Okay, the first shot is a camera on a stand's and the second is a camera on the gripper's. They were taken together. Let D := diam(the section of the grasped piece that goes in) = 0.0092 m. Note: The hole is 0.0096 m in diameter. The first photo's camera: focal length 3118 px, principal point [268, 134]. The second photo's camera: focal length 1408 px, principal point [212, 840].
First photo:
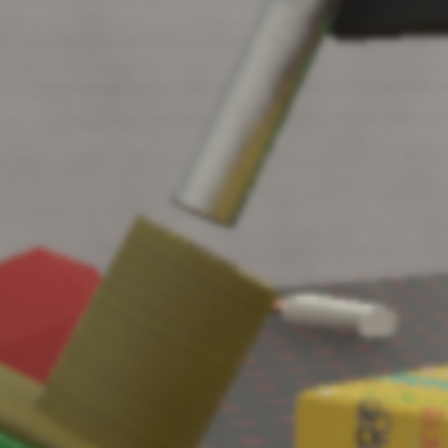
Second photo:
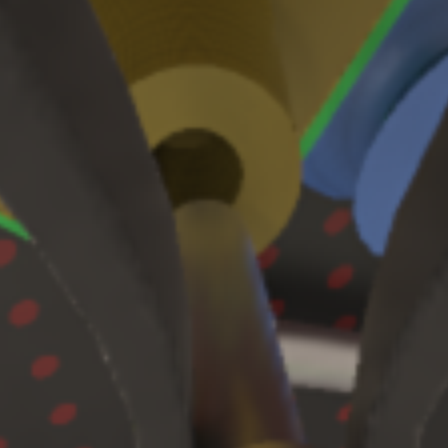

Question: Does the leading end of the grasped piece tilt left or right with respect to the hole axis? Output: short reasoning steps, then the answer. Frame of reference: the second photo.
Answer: Leading end at [202, 241]
20 mm back along its center line: [232, 369]
If it were straight, that would be at [217, 370]
The difference has a component of 14.7 px right
At about 11.32 px/mm, that's 14.7 / 11.32 = 1.3 mm
Its rear end leans asin(1.3 / 20) = 4° that way, so its leading end points left
=> left
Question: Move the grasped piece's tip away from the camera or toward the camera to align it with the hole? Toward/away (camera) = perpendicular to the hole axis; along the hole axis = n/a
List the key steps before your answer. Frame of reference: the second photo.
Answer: The second photo: leading end at [202, 241], hole at [193, 177]
The first photo: leading end at [201, 215], hole at [209, 253]
Let g be the gap along the axis, d the offset away from the second photo's camera, and s the offset to the right in the second photo
s ≈ 0.1 mm
In the second photo it looks 5.6 mm out along the axis: 0.5 g + 0.87 d = 5.6
In the first photo it looks 3.8 mm out along the axis: 1.0 g + 0.02 d - 0.03 s = 3.8
Solving: g = 3.7 mm, d = 4.3 mm
=> toward
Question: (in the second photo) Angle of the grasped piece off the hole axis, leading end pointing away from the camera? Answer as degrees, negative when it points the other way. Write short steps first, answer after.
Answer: Leading end at [202, 241]
20 mm back along its center line: [232, 369]
If it were straight, that would be at [217, 370]
The difference has a component of 1.9 px away from the camera
At about 9.57 px/mm, that's 1.9 / 9.57 = 0.2 mm
Its rear end leans asin(0.2 / 20) = 1° that way, so its leading end points toward the camera
=> -1
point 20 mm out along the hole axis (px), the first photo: [284, 114]
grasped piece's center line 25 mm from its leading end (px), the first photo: [284, 38]
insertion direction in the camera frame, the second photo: [-0.07, -0.81, 0.58]
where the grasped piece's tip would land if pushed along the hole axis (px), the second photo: [199, 220]
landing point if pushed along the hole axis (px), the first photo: [187, 240]
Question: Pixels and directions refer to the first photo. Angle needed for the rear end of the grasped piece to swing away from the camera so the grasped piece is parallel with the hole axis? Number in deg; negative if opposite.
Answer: 2
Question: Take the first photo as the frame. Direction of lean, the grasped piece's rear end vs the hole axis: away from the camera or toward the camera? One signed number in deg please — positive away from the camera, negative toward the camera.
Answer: -2
